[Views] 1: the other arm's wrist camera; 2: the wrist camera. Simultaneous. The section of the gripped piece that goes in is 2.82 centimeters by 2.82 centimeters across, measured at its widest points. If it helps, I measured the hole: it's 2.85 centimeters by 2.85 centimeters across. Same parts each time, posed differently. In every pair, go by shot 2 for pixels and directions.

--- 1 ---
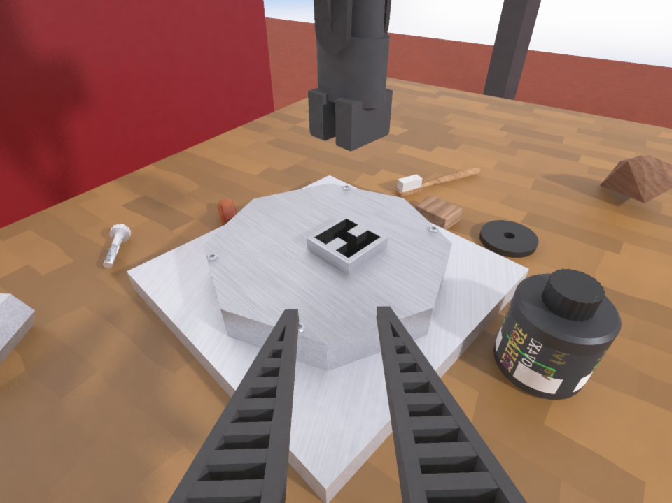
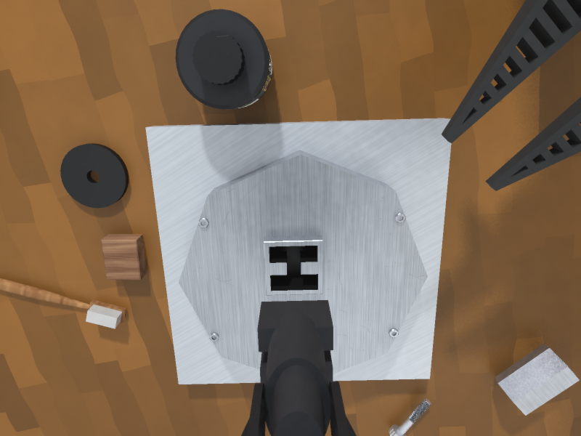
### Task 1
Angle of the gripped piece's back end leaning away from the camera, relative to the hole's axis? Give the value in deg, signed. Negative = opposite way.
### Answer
0.0
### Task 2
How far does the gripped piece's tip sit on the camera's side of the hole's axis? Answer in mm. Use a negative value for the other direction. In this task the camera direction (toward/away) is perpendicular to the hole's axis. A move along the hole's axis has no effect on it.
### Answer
0.0
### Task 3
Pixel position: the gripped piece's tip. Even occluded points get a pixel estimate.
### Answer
(295, 328)

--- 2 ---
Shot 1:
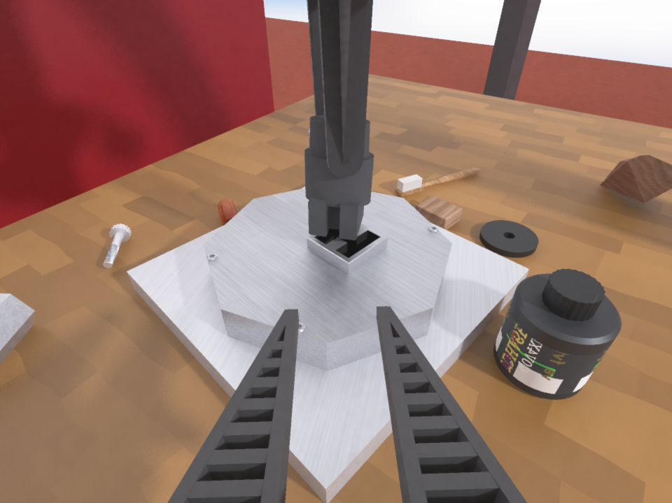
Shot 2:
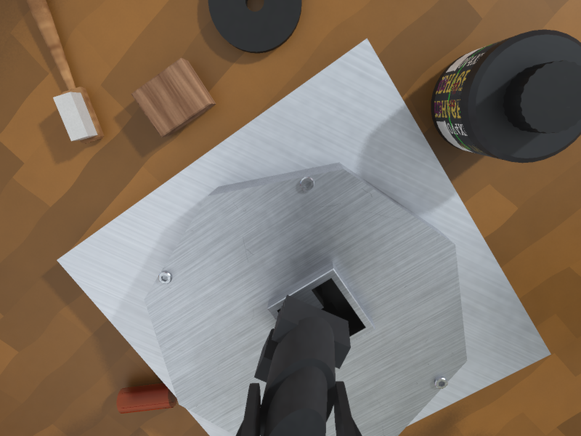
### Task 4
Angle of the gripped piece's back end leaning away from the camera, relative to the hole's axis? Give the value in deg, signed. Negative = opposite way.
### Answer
-2.1
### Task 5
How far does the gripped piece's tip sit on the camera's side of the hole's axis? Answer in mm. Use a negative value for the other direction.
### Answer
-4.5
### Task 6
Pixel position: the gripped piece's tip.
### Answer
(304, 333)

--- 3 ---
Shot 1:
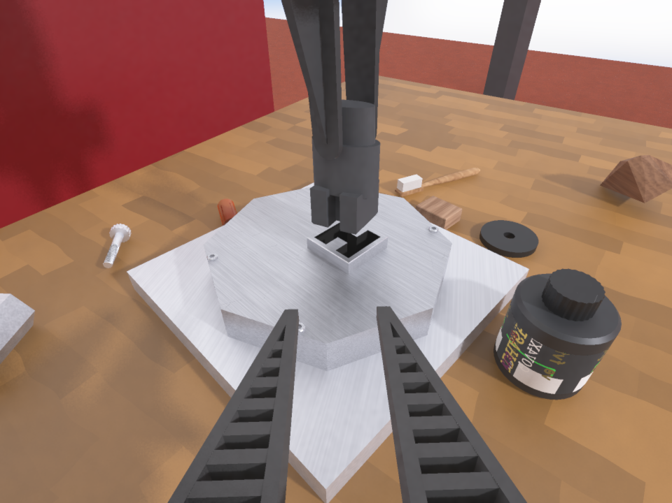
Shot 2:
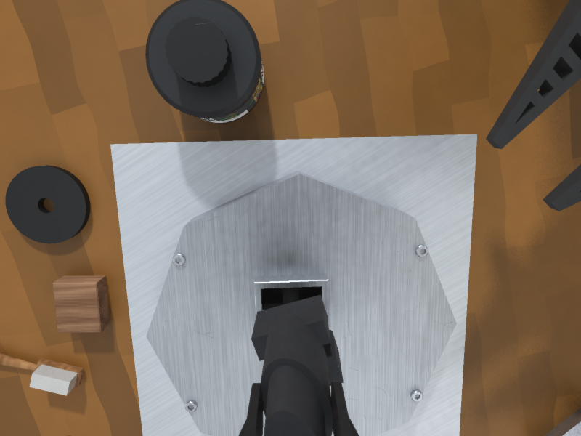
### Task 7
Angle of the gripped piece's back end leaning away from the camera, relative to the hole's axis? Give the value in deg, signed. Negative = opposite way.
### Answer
4.7
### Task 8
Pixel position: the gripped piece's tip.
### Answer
(298, 329)

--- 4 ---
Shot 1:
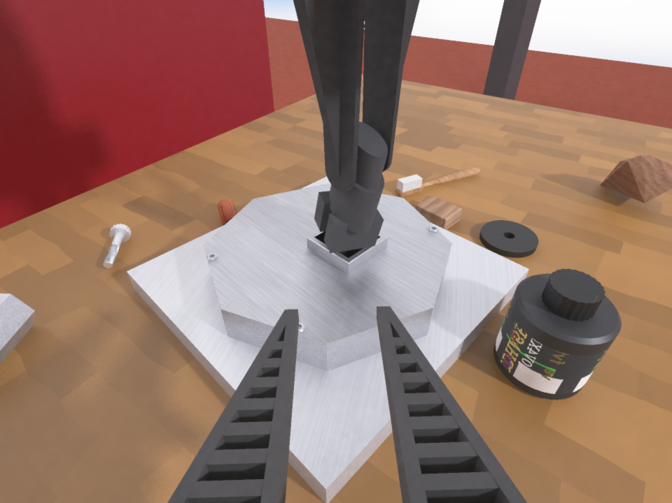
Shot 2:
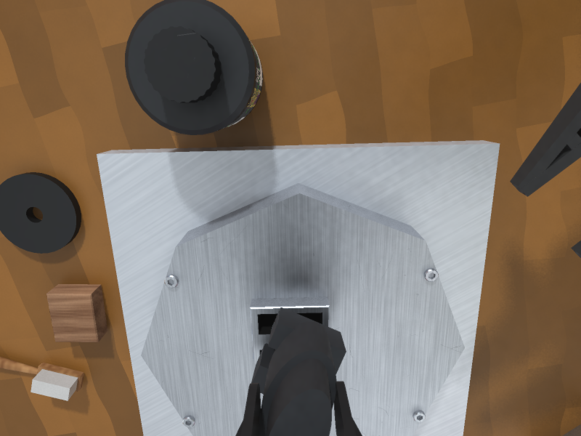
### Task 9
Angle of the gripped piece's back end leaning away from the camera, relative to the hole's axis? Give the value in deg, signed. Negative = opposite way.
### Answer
-12.6
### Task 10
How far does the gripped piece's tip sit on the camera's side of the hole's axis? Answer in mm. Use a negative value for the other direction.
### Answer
-0.1
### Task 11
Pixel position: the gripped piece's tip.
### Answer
(297, 347)

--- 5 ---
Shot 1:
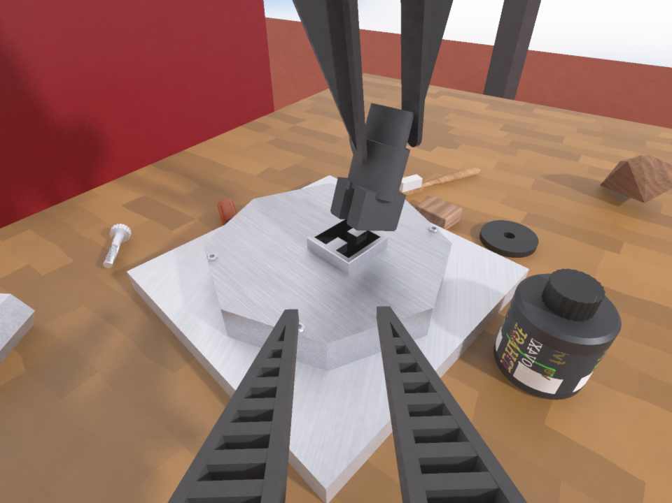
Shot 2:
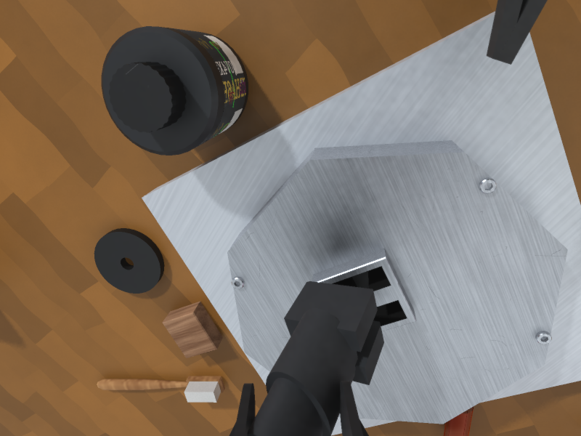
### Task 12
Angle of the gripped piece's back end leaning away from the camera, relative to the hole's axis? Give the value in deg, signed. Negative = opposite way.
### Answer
12.2
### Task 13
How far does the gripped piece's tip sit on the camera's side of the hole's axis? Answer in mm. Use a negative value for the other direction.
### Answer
4.7
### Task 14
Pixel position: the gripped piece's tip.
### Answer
(346, 309)
